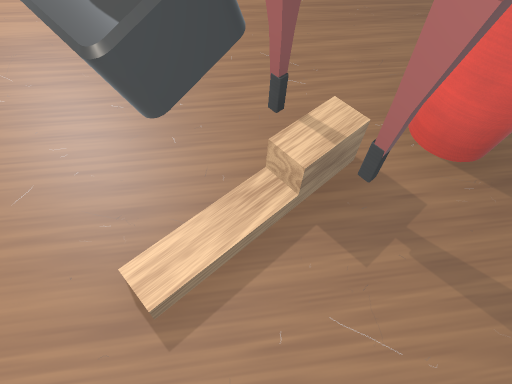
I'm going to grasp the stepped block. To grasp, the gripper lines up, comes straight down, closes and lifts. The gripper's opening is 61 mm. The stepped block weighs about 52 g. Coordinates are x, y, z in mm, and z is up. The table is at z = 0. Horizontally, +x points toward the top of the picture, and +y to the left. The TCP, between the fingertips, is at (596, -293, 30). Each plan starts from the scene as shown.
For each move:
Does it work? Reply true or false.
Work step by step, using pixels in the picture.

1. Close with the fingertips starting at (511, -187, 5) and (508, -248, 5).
Open fingertips: (105, 299) and (232, 306)
Their height above the table: 5 mm
Way in: clear.
The fingers overlap it by 8 mm from their tips.
They meet a corner or a slope.
That's too steep for friction to hold.
Answer: false

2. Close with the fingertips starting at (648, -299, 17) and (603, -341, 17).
Open fingertips: (315, 97) and (388, 148)
Their height above the table: 17 mm
Way in: clear.
Between the pads: nothing. They close 7 mm to the side of it.
Answer: false

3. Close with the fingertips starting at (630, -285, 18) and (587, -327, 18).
Open fingertips: (295, 114) and (372, 167)
Their height above the table: 18 mm
Way in: clear.
The fingers overlap it by 18 mm from their tips.
Width at the pads: 27 mm
Once gripped, the pads press on it head-on.
Weight: about 52 g
Center of mass: (280, 179), 44 mm horizontally from the middle of where it's gripped
The pads can hold that.
Answer: true

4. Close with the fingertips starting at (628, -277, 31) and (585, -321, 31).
Open fingertips: (287, 100) and (370, 153)
Their height above the table: 31 mm
Way in: clear.
The fingers overlap it by 5 mm from their tips.
Width at the pads: 26 mm
Once gripped, the pads press on it head-on.
Weight: about 52 g
Center of mass: (280, 179), 38 mm horizontally from the middle of where it's gripped
The pads can hold that.
Answer: true

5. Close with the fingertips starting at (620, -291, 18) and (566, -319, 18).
Open fingertips: (307, 124) and (365, 195)
Their height above the table: 18 mm
Way in: clear.
The fingers overlap it by 18 mm from their tips.
Width at the pads: 28 mm
Once gripped, the pads press on it about 10° from head-on.
Weight: about 52 g
Center of mass: (280, 179), 36 mm horizontally from the middle of where it's gripped
The pads can hold that.
Answer: true

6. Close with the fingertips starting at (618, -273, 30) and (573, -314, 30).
Open fingertips: (280, 111) and (360, 171)
Their height above the table: 30 mm
Way in: clear.
The fingers overlap it by 6 mm from their tips.
Width at the pads: 26 mm
Once gripped, the pads press on it head-on.
Weight: about 52 g
Center of mass: (280, 179), 27 mm horizontally from the middle of where it's gripped
The pads can hold that.
Answer: true

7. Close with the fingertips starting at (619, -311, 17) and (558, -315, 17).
Open fingertips: (337, 127) and (360, 207)
Their height above the table: 17 mm
Way in: a finger hits the stepped block at (339, 103).
Answer: false

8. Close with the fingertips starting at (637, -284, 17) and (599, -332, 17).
Open fingertips: (294, 108) and (376, 152)
Their height above the table: 17 mm
Way in: clear.
The fingers overlap it by 19 mm from their tips.
Width at the pads: 27 mm
Once gripped, the pads press on it head-on.
Weight: about 52 g
Center of mass: (280, 179), 55 mm horizontally from the middle of where it's gripped
The pads can hold that.
Answer: true
